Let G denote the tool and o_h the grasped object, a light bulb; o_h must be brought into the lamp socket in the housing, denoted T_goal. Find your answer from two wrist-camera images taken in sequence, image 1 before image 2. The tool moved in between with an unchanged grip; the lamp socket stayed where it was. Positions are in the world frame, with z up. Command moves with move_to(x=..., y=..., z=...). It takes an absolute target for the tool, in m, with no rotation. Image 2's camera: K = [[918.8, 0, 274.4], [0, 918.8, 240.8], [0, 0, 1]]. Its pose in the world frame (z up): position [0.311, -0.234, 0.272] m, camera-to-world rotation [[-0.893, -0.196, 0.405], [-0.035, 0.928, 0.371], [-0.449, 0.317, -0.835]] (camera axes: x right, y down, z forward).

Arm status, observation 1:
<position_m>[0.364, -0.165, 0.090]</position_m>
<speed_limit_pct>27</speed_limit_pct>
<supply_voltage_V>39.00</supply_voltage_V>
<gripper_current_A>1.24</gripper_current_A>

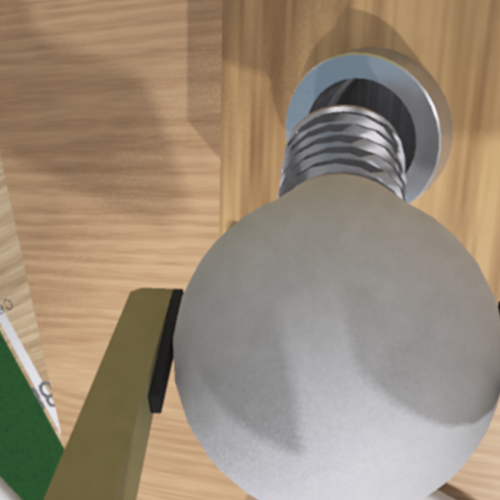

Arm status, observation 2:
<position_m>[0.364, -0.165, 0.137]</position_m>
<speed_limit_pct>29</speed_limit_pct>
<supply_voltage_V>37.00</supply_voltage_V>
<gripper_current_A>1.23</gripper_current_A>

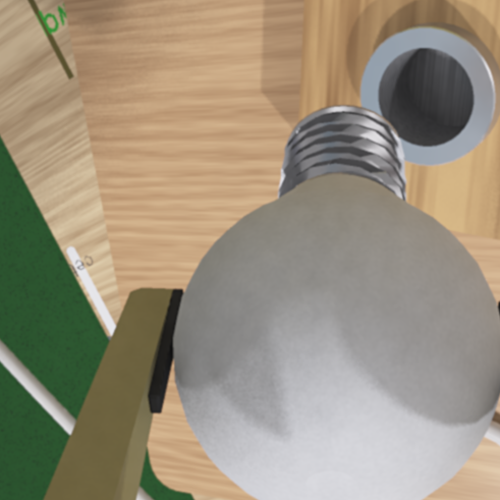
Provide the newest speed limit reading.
29%
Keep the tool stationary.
move_to(x=0.364, y=-0.165, z=0.137)
